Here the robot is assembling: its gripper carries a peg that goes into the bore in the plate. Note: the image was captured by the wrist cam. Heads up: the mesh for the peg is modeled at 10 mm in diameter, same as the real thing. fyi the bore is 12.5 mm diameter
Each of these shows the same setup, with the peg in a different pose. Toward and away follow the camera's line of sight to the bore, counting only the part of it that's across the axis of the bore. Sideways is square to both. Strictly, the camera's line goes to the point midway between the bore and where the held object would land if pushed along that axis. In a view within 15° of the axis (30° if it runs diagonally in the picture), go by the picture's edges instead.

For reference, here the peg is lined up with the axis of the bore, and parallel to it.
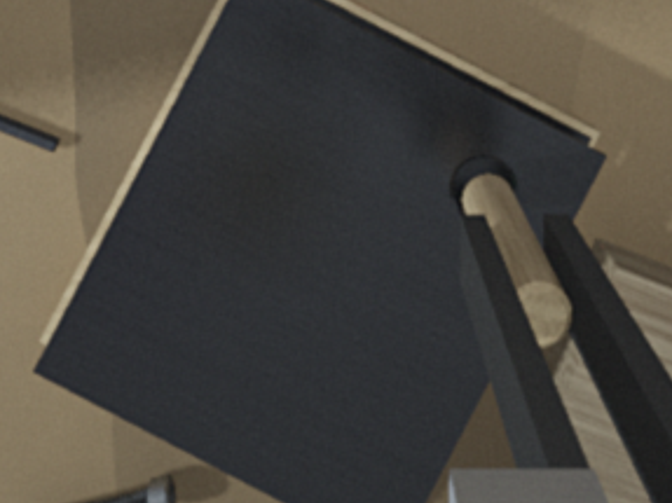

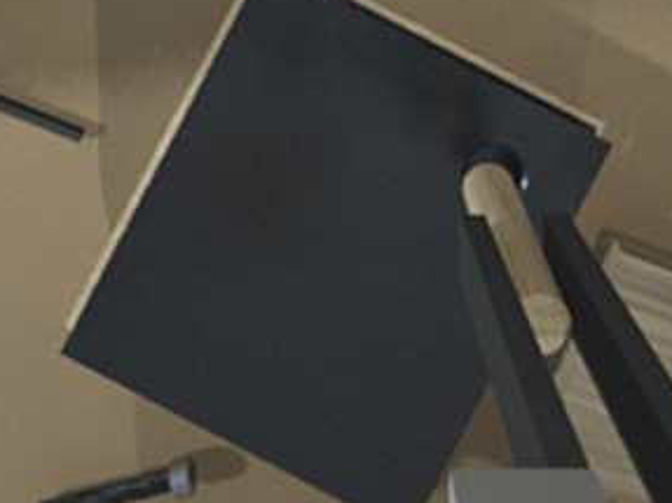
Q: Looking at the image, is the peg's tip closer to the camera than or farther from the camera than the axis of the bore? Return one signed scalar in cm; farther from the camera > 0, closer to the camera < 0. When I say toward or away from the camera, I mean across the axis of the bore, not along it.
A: -0.39

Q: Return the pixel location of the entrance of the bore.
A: (494, 176)

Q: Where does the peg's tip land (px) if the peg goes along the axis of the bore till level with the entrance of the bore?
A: (477, 164)

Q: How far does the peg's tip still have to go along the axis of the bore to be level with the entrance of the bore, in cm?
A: 1.11 cm

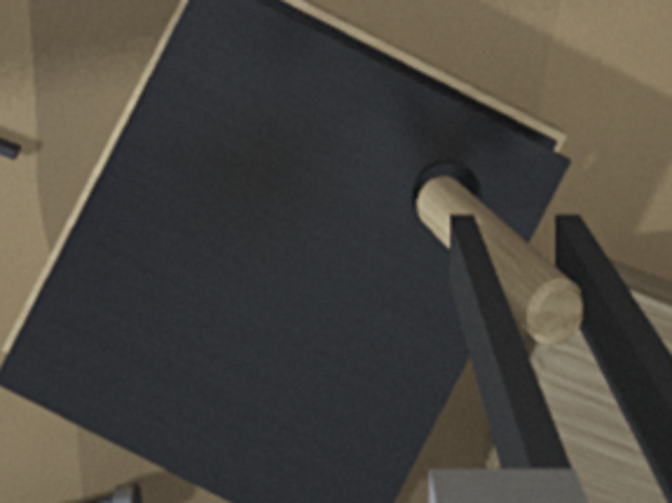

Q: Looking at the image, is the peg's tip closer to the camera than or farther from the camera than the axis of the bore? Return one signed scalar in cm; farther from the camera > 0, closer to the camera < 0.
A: -0.09

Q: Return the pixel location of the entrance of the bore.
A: (446, 195)

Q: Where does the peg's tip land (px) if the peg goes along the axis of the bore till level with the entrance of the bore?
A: (437, 193)

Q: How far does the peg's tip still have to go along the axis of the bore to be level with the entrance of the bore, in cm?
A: 0.28 cm

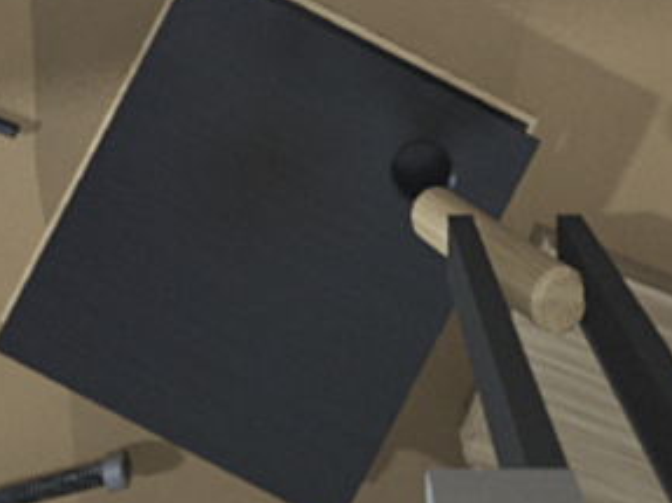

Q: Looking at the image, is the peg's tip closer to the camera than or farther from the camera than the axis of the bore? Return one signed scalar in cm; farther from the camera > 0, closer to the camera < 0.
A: 0.24

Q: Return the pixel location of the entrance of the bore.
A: (422, 173)

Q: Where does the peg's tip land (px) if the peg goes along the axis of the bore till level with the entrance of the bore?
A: (425, 184)

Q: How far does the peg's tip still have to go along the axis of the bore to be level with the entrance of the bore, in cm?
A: 1.37 cm

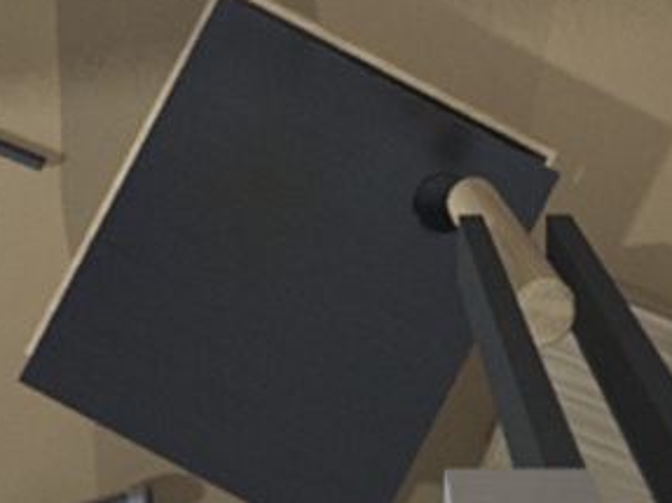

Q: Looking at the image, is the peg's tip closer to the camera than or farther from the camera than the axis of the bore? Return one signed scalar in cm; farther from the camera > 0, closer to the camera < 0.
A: -0.54

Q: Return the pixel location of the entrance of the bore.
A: (444, 206)

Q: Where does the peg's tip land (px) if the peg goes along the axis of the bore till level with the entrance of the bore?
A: (460, 173)

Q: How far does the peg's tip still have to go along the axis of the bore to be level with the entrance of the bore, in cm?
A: 1.53 cm

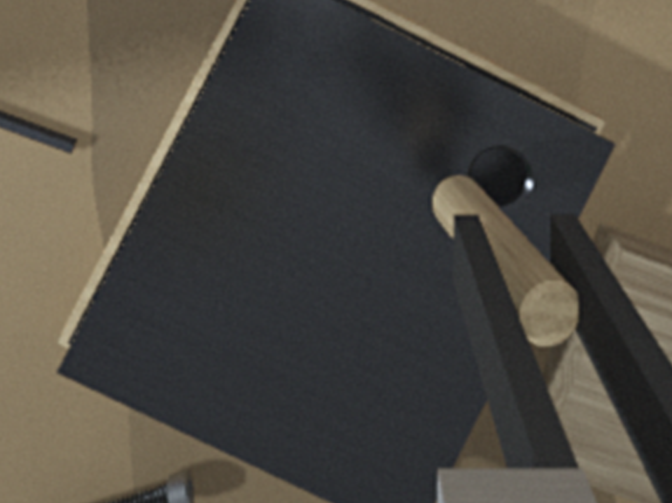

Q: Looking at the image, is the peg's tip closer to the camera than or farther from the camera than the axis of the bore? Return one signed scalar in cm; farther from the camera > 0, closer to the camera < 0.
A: -0.62

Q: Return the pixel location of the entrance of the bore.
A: (499, 178)

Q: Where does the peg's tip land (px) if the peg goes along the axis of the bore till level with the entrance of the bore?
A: (444, 178)

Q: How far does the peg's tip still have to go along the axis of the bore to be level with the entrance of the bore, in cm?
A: 1.02 cm

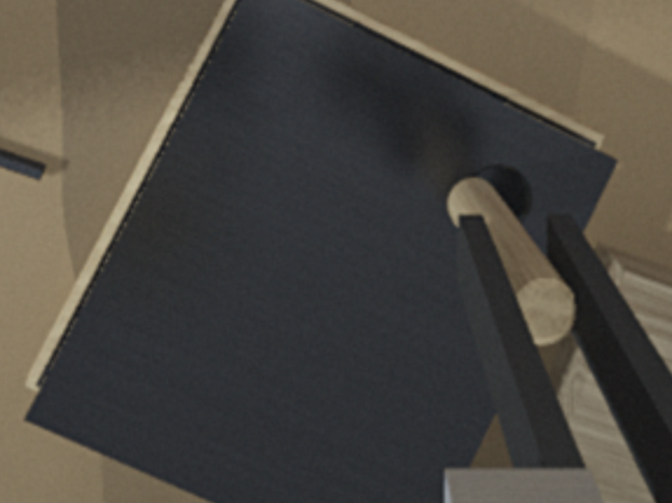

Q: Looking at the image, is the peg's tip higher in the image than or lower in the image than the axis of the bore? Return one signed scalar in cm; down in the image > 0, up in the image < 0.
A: 0.00

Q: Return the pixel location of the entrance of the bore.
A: (498, 199)

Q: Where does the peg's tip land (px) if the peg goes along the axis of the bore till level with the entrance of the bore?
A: (471, 200)

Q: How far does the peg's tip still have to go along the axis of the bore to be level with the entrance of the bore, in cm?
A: 0.02 cm

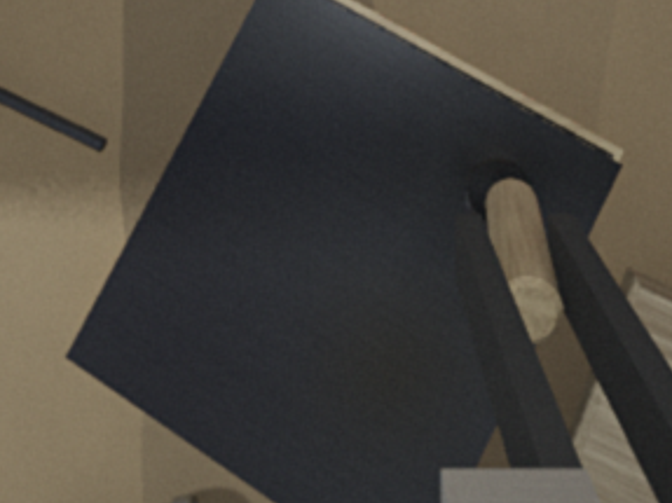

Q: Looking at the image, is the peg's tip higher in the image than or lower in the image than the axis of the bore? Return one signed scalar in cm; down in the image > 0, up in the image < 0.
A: 0.01

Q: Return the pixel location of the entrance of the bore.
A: (498, 193)

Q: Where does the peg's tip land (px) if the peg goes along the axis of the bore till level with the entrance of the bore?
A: (509, 194)

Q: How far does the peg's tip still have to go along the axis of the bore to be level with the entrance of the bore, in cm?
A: Unclear when looking along the axis: roughly 0.00 to 1.10 cm. A side view would settle it.
